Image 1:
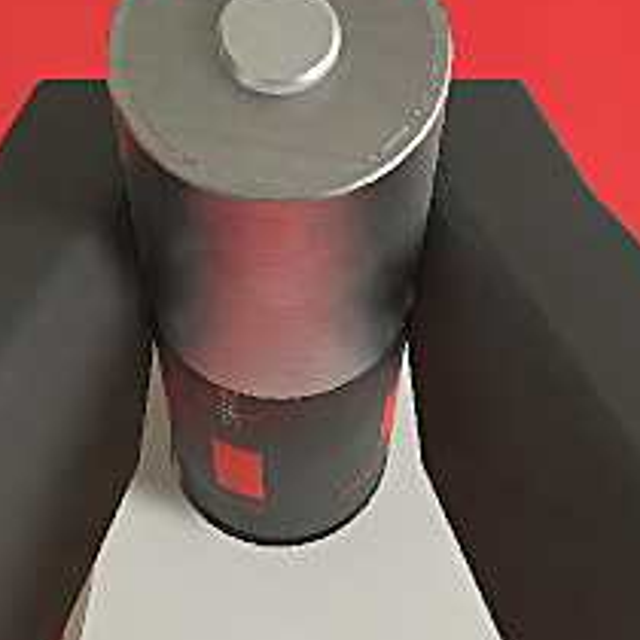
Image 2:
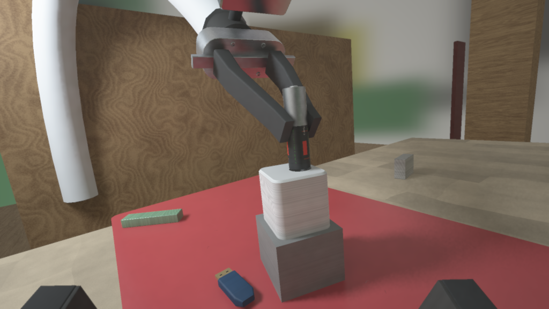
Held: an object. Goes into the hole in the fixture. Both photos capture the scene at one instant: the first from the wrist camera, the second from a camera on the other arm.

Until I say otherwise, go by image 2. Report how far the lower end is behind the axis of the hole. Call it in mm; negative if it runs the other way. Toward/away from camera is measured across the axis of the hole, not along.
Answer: -0.1
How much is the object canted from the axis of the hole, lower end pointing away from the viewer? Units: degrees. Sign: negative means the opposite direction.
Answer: -0.2
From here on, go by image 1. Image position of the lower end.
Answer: (281, 432)
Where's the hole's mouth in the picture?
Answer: (279, 437)
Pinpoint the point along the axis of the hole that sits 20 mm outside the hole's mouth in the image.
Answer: (278, 354)
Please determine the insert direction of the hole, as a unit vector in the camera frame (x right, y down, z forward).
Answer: [0.00, 0.48, 0.88]
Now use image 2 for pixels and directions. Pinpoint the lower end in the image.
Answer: (299, 167)
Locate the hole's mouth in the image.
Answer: (300, 168)
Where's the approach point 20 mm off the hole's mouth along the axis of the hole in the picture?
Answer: (298, 145)
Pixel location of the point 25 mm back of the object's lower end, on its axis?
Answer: (297, 137)
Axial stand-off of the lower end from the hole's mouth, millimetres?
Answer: 1.2 mm
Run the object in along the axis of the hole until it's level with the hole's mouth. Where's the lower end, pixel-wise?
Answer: (299, 168)
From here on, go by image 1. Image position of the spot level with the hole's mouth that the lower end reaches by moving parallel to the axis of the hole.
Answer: (281, 437)
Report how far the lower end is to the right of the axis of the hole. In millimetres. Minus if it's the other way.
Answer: +0.2
